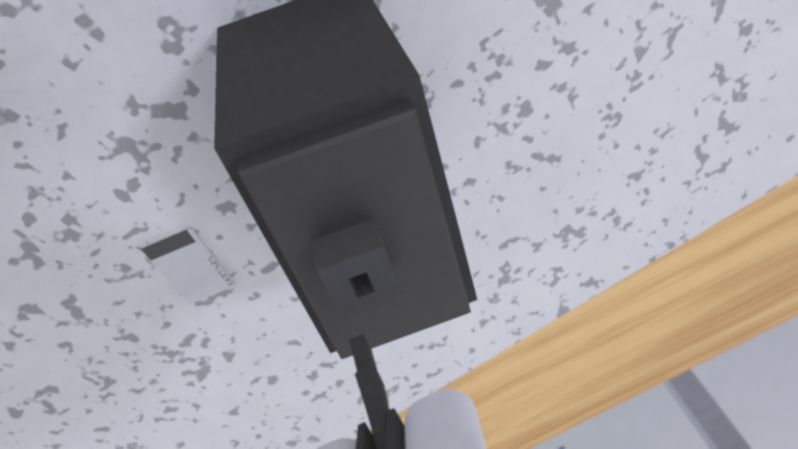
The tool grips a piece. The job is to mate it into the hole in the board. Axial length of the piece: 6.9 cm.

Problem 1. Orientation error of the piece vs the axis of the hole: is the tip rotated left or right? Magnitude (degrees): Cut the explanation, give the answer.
Left, 1°

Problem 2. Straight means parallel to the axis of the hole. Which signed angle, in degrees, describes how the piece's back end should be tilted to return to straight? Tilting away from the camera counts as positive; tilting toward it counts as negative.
-4°

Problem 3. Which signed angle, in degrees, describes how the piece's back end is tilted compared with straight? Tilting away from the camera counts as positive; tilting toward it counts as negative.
+4°

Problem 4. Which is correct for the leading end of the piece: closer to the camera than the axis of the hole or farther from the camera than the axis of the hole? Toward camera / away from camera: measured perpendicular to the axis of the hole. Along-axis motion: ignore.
Farther

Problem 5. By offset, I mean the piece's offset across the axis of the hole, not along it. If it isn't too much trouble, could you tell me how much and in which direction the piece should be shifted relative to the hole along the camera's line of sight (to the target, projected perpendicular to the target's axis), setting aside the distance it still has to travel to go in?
4.0 mm toward the camera
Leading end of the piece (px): [360, 343]
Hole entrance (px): [361, 285]
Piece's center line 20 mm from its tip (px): [384, 435]
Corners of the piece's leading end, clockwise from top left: [348, 338], [364, 333], [371, 348], [356, 353]
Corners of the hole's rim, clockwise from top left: [348, 278], [366, 272], [375, 291], [357, 298]
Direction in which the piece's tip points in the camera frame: [-0.26, -0.66, 0.71]
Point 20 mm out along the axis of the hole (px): [381, 359]
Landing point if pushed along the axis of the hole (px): [350, 301]
